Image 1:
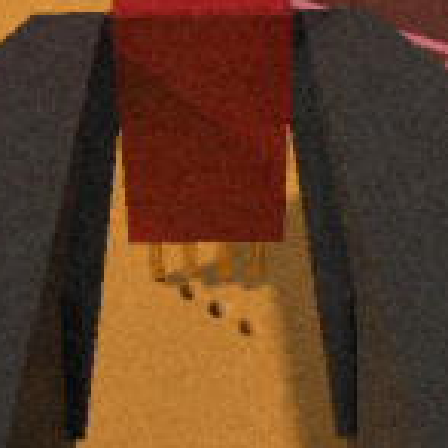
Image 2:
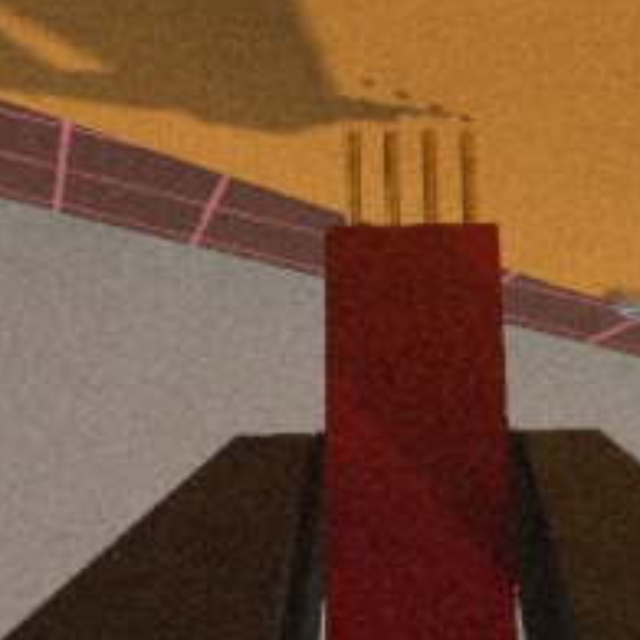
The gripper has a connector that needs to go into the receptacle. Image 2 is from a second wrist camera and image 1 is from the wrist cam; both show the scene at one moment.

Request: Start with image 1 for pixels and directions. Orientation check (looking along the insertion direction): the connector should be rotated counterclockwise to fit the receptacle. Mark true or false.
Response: False

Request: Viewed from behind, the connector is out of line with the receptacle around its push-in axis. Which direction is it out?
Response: Counterclockwise
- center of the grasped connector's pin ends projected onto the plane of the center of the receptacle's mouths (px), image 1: x=202, y=288

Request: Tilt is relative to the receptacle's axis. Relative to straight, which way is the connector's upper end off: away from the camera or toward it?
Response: Its upper end is off toward the camera.

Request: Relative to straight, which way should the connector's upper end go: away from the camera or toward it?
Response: Its upper end should go away from the camera.
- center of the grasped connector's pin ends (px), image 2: x=409, y=133
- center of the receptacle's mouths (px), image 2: x=414, y=101
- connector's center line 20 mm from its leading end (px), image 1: x=203, y=116

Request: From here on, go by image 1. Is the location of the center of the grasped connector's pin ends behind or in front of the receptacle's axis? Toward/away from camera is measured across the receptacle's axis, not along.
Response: behind

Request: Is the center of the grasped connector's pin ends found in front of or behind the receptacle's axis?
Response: behind
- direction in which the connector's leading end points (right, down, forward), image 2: [-0.01, -0.90, 0.43]
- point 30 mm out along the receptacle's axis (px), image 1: x=295, y=32
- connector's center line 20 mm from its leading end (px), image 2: x=416, y=431
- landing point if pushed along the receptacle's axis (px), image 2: x=415, y=105
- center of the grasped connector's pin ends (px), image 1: x=207, y=273
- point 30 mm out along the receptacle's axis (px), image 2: x=320, y=557
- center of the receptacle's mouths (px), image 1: x=203, y=299

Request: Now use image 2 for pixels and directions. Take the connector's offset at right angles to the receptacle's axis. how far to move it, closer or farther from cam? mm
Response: closer, 0.8 mm

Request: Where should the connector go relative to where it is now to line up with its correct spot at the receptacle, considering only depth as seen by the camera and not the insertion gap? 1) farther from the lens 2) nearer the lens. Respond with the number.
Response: 2
